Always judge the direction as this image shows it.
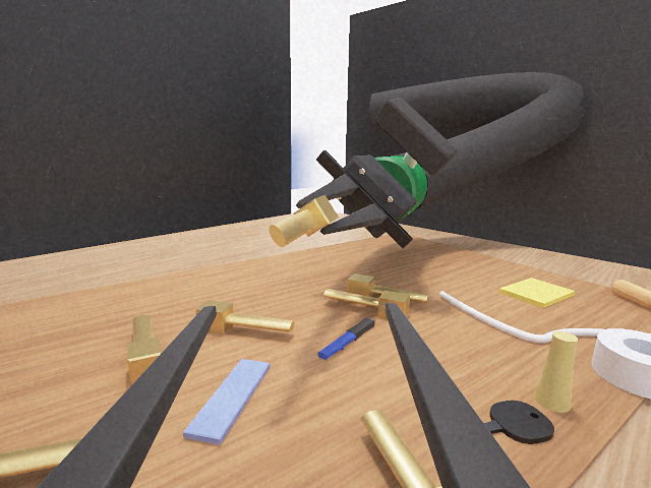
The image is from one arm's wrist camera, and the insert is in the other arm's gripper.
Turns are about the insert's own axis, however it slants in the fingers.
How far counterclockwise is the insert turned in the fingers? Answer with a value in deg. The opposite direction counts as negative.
-14
